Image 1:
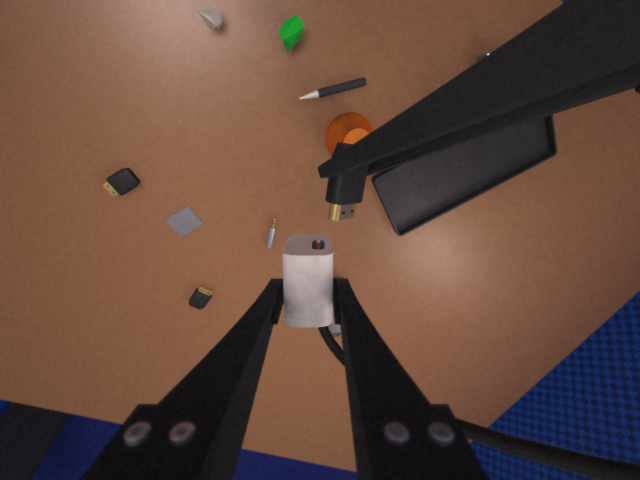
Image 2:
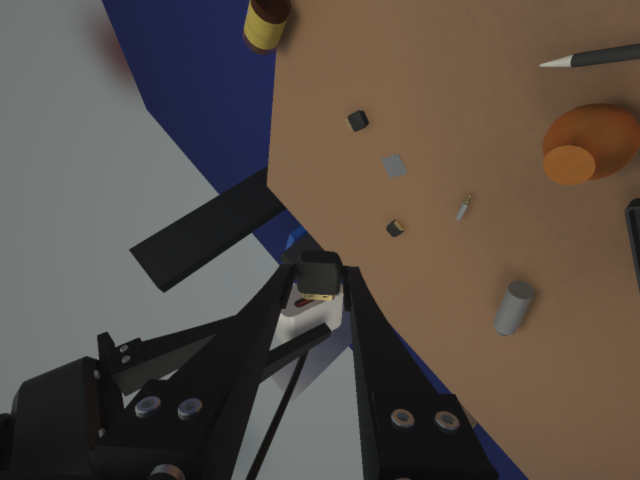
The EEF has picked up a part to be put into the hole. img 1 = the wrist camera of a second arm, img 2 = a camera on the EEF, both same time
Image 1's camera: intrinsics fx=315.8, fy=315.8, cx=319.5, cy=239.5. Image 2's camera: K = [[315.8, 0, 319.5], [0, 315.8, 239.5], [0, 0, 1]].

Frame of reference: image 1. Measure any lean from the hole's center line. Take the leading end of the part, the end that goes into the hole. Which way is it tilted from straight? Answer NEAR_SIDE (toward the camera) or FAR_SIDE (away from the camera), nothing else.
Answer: FAR_SIDE

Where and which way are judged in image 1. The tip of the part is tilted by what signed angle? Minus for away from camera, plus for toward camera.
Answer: -4°

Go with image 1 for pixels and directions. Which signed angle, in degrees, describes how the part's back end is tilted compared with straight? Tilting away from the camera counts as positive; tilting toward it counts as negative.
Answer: -4°

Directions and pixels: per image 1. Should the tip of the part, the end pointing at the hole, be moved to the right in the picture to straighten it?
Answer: Yes

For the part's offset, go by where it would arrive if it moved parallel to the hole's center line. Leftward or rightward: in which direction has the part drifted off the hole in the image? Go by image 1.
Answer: Rightward

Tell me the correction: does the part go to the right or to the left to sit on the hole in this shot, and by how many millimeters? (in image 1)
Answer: To the left, 11.2 millimeters
